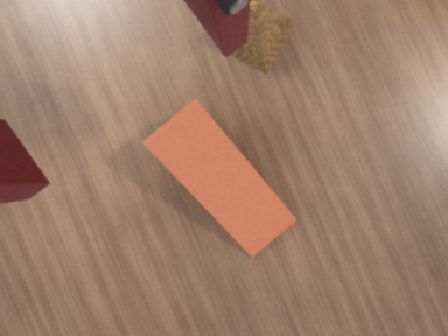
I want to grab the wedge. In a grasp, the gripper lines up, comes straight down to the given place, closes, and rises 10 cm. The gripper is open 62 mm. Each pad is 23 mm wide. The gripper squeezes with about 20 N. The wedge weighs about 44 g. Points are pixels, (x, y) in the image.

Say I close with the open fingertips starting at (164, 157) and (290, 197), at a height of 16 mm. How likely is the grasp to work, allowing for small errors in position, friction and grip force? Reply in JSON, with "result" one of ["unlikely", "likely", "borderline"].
{"result": "unlikely"}
